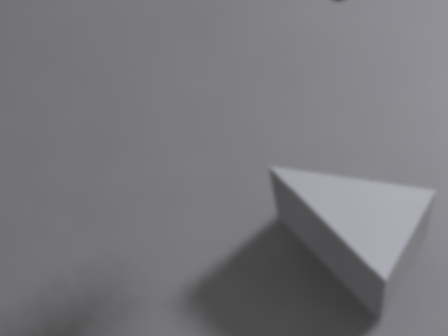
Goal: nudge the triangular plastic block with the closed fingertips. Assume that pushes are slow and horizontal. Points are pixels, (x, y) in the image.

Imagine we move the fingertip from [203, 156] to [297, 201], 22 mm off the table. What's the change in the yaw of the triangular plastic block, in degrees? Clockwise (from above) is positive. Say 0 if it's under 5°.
0

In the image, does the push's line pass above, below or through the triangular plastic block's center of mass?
Through it

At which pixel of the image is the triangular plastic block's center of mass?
[361, 235]
